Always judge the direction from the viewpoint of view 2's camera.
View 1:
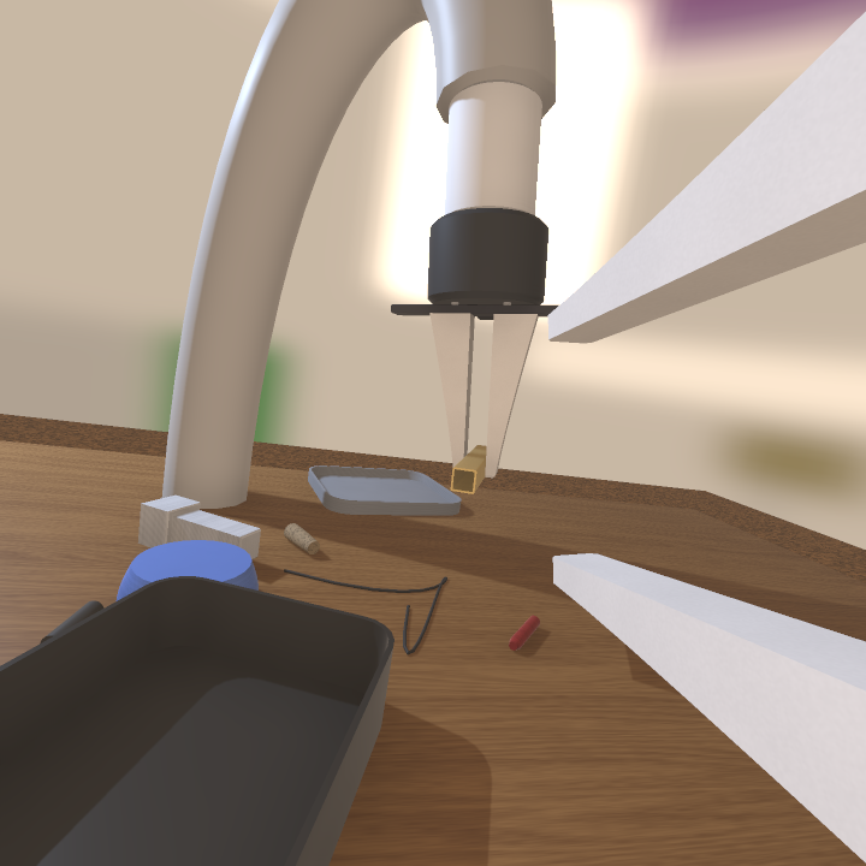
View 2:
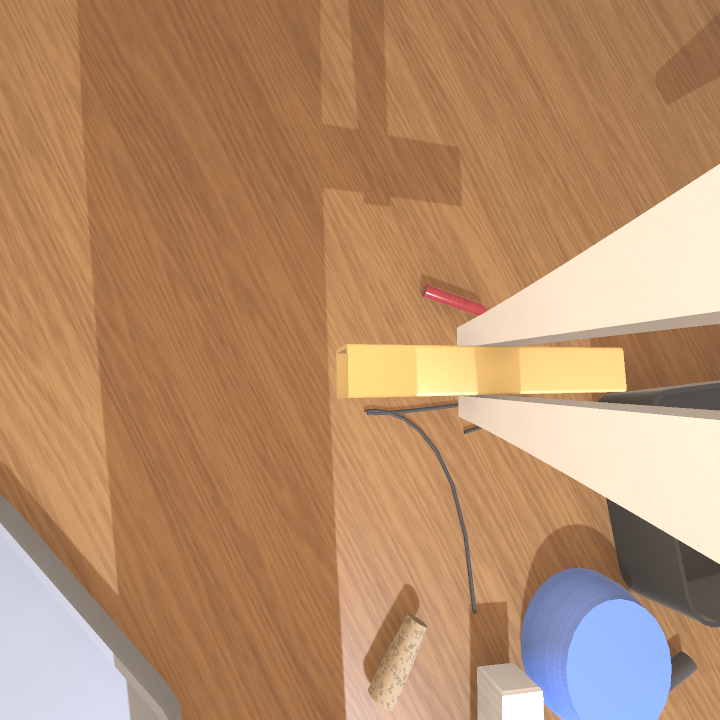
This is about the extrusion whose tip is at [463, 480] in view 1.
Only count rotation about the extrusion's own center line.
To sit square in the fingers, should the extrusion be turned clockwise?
yes
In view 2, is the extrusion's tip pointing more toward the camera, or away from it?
away
